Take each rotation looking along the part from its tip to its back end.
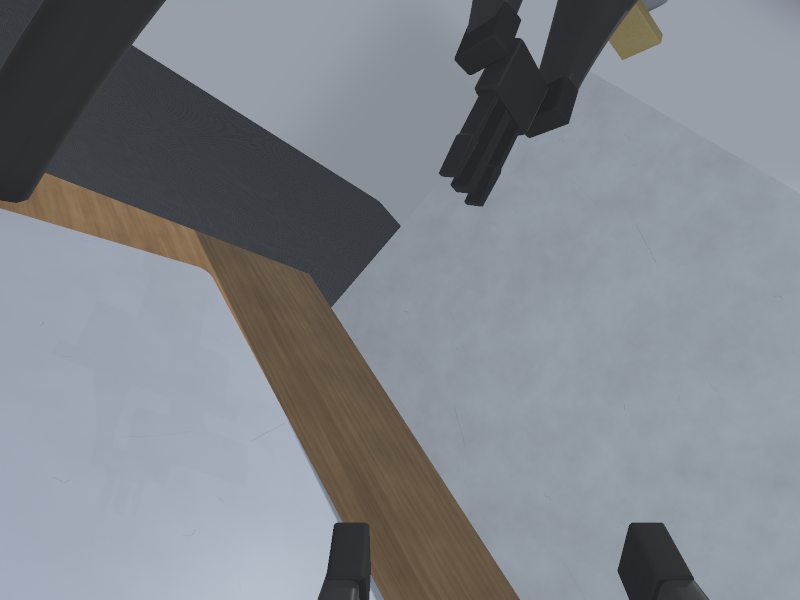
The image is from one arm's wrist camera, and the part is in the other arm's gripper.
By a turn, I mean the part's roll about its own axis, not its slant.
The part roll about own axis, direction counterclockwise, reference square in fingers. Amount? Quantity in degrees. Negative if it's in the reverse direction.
-13
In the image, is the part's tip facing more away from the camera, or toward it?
Toward
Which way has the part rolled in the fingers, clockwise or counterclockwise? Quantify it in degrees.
Clockwise, 13°
